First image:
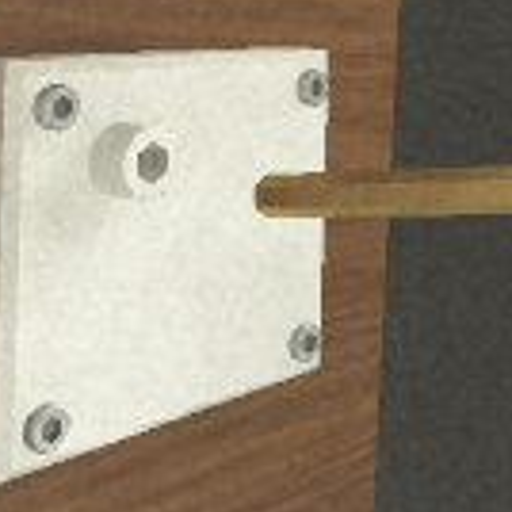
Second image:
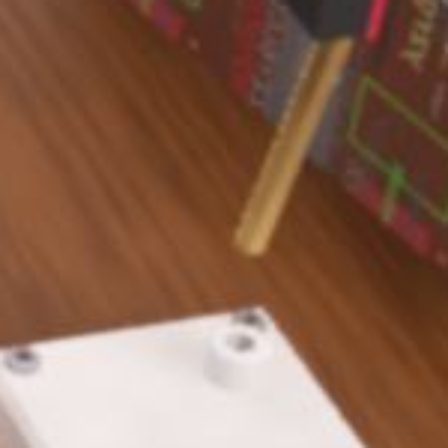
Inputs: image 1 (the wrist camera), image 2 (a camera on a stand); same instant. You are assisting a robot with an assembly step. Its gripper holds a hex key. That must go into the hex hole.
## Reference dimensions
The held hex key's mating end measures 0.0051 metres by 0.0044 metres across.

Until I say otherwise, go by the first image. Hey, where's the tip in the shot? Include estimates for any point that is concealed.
(264, 196)

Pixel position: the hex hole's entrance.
(152, 163)

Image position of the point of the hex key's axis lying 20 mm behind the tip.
(411, 192)

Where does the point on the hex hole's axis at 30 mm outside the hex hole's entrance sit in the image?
(337, 186)

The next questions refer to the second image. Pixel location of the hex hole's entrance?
(239, 342)

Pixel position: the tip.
(248, 244)

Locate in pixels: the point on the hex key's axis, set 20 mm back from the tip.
(291, 141)

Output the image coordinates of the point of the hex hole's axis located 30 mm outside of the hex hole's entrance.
(274, 180)

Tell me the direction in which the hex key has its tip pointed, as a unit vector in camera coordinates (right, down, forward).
[-0.21, 0.68, 0.70]

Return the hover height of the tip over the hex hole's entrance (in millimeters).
18.8

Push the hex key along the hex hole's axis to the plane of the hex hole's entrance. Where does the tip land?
(227, 345)

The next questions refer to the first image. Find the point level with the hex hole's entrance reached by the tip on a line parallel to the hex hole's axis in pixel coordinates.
(153, 180)

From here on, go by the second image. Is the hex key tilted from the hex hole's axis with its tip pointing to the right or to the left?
left

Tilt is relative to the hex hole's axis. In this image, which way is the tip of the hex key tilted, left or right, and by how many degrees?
Left, 9 degrees

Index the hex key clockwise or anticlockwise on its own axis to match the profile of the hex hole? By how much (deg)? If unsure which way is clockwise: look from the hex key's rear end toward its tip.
Unclear from this view: probably between 6° clockwise and 22° anticlockwise. I'd look again from closer, or from another side.

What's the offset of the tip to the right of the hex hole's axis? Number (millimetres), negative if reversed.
-1.7

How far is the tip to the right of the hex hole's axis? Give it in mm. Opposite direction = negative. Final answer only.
-1.7

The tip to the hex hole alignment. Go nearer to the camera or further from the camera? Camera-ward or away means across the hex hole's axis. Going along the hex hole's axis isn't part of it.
further

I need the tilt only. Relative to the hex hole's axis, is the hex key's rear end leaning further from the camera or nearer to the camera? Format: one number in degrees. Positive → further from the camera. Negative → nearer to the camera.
-2

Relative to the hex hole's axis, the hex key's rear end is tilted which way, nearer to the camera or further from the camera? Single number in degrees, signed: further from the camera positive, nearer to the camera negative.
-2
